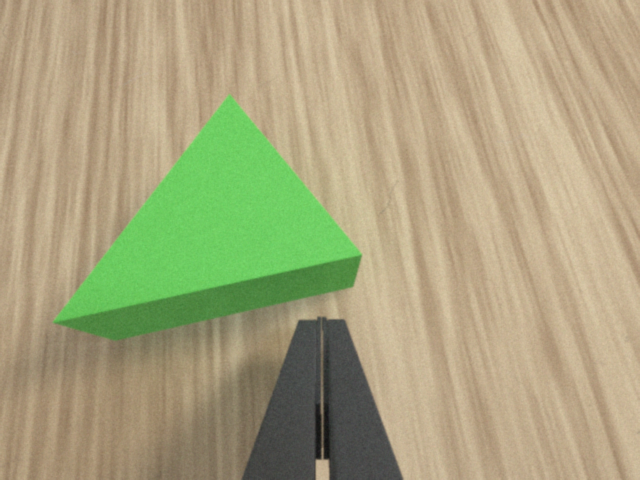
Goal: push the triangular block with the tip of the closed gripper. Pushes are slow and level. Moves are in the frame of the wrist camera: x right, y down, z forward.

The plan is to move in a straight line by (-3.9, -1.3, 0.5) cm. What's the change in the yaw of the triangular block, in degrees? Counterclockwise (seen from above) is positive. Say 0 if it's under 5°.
-19
